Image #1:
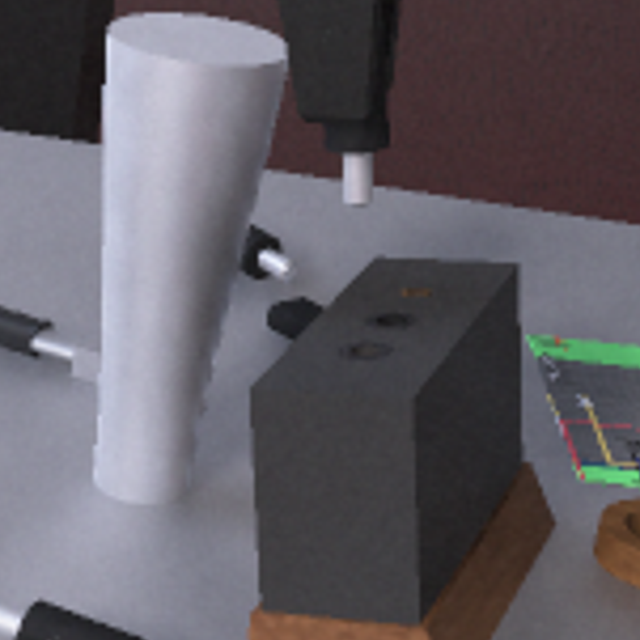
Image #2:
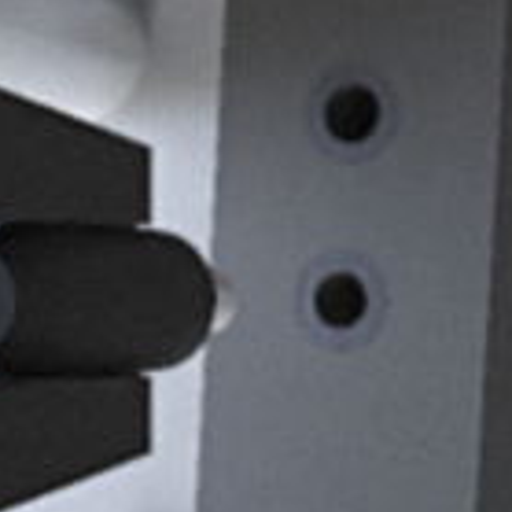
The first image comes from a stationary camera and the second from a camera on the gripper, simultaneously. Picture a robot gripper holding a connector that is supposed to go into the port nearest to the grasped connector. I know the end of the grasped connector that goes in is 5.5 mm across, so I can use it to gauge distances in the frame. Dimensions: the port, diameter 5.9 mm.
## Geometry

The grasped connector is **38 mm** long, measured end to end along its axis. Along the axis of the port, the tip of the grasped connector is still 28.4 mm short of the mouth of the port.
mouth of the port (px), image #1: (365, 351)
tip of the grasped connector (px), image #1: (359, 204)
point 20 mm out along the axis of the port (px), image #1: (361, 248)
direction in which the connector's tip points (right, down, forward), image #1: [0.07, 0.95, 0.31]
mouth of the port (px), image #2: (340, 300)
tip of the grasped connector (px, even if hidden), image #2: (212, 300)
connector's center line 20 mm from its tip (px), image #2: (98, 300)
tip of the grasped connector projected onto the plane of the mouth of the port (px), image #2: (339, 300)
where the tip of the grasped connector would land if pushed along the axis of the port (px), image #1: (364, 351)
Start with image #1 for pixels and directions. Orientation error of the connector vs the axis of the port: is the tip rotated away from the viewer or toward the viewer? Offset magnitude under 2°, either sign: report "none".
none
